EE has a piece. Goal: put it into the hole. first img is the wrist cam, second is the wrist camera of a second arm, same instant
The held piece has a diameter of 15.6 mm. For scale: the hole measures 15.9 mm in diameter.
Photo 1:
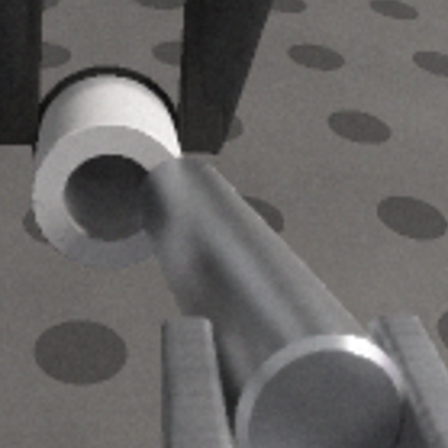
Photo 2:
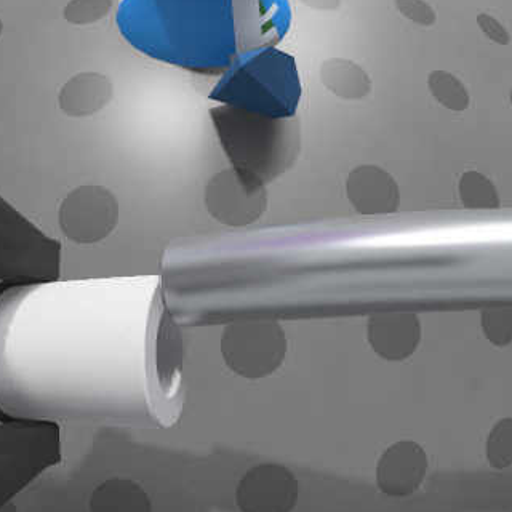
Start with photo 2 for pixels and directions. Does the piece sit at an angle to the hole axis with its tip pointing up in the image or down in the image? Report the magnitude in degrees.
3° down
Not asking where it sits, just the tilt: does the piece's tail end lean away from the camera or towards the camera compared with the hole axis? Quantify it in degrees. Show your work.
If it were straight, the piece would be seen about 74° from end-on
It's seen about 65° from end-on
Its tail end leans 74 - 65 = 9° towards the camera, so its tip points away from the camera
Answer: 9° towards
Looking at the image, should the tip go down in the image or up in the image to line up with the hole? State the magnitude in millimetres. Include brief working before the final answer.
Tip at [177, 283], hole at [170, 351]
Gap along the axis ≈ 1.3 mm
Pushed straight in, it lands at [170, 283]
Its miss has a component of 68.5 px up in the image
Scale that way ≈ 5.74 px/mm
Offset = 68.5 / 5.74 = 11.9 mm
Answer: 11.9 mm down
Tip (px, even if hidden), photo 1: [181, 201]
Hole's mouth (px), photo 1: [110, 198]
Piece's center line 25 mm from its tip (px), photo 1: [206, 238]
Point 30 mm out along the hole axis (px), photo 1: [114, 276]
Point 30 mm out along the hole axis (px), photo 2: [346, 351]
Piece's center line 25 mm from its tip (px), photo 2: [322, 268]
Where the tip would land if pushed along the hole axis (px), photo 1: [181, 198]
